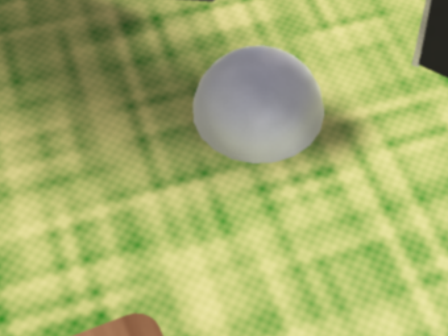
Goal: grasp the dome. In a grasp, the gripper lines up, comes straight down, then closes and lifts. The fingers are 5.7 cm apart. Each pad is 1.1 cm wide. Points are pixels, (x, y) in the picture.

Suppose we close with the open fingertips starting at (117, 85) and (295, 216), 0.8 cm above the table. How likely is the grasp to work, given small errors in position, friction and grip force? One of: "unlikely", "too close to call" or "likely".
unlikely
